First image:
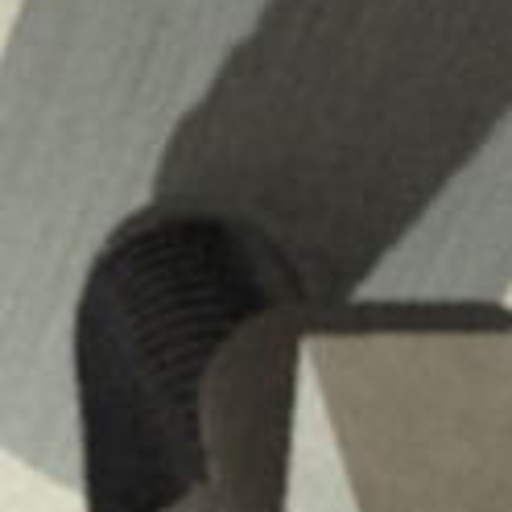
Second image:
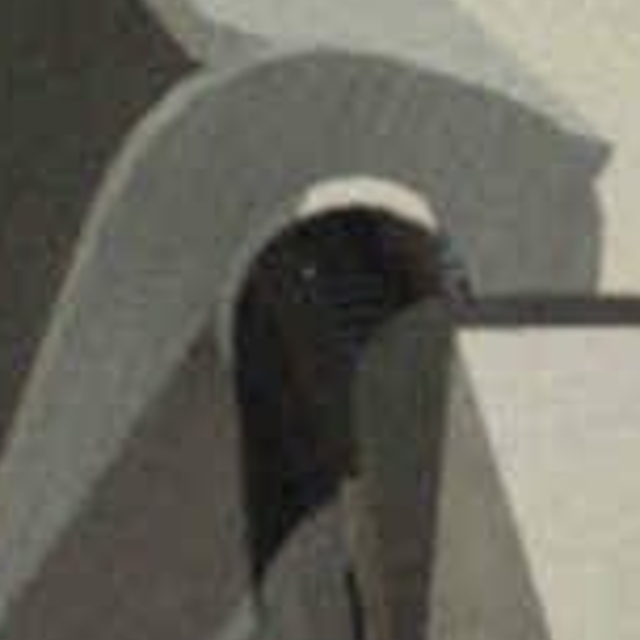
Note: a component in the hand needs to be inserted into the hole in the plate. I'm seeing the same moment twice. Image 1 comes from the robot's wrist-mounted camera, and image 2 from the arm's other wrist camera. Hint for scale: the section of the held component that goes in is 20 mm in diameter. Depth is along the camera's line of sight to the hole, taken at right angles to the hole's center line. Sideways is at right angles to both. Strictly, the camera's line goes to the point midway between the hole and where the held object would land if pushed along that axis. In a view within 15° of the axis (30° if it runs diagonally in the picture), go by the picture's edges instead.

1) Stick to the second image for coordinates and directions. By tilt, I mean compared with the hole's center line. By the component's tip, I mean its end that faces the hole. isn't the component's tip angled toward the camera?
no

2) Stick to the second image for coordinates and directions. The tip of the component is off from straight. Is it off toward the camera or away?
away

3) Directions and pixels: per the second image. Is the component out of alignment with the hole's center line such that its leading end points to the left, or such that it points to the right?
Right
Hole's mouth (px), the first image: (197, 316)
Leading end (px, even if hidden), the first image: (189, 322)
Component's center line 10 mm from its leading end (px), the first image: (199, 370)
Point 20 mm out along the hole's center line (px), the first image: (149, 391)
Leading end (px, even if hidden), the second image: (348, 316)
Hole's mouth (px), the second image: (335, 299)
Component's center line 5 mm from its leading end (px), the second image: (353, 340)
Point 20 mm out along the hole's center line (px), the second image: (422, 415)
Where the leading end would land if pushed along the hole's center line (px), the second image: (337, 302)
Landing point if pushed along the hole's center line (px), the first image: (195, 313)
